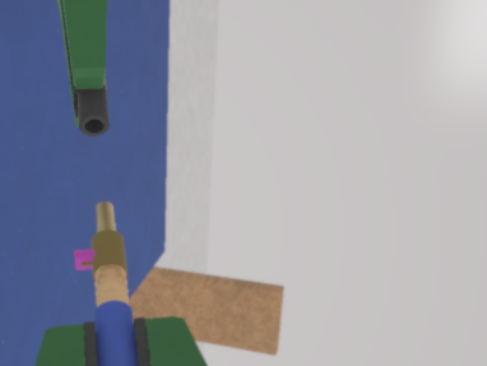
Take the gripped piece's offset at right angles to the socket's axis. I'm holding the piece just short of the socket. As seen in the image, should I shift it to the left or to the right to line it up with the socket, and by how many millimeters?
To the left, 1.0 mm
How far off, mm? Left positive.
-1.0 mm
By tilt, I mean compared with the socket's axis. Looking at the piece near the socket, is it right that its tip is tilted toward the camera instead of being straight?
No
